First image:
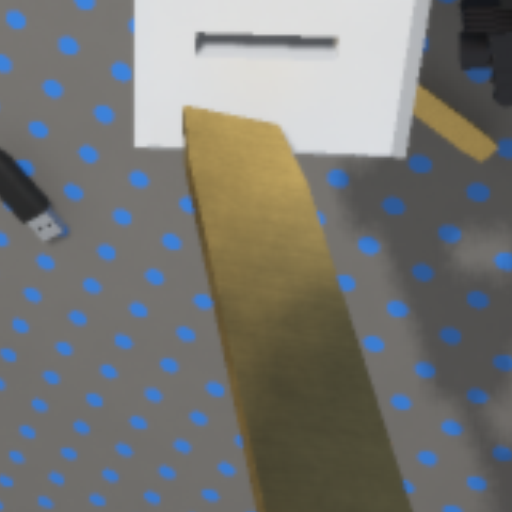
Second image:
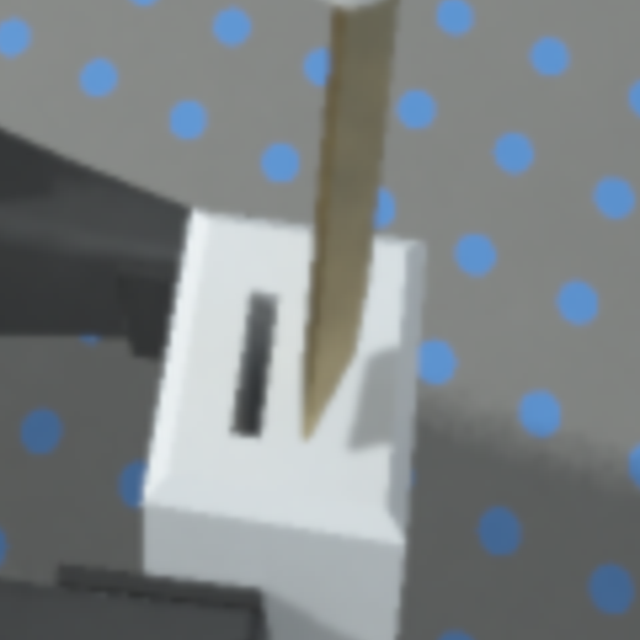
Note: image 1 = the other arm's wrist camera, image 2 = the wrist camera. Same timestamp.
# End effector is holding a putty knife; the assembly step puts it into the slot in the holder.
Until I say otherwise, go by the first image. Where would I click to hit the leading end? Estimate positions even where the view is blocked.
(230, 117)

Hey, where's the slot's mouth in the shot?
(266, 47)

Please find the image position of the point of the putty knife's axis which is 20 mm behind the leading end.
(275, 285)

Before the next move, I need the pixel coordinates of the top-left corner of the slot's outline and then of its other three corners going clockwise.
(195, 32), (339, 37), (336, 61), (195, 56)

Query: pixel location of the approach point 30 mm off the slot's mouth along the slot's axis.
(274, 306)

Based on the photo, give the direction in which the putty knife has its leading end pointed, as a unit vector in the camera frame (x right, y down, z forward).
[-0.11, -0.61, 0.79]

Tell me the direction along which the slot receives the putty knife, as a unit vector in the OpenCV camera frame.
[0.07, -0.59, 0.80]

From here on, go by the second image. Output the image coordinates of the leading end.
(329, 395)

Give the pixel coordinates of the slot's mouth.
(255, 362)

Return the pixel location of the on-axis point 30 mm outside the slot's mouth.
(260, 147)

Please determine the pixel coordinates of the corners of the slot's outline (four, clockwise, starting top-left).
(250, 289), (280, 294), (261, 439), (229, 434)

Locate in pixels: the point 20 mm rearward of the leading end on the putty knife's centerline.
(346, 216)

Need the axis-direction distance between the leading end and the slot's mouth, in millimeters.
1.8

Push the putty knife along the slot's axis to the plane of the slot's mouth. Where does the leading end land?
(329, 407)

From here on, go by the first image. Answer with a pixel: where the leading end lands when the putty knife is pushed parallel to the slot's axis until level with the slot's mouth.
(231, 104)

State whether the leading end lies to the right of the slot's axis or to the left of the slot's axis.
left

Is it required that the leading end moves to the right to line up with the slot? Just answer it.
yes

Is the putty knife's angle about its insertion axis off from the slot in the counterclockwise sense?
No.

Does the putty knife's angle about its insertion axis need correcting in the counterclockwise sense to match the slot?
Yes.

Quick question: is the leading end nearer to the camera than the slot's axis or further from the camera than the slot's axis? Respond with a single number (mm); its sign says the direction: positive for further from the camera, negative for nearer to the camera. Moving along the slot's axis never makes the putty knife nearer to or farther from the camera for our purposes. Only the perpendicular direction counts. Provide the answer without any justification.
6.3

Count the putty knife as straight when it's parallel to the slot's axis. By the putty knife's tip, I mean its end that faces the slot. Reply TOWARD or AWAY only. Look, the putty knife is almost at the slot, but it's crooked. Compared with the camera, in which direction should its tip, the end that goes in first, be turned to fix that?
AWAY

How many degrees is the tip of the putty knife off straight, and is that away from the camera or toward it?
1.6°, toward the camera

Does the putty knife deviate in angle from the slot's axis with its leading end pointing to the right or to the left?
left

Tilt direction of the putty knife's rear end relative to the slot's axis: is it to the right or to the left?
right
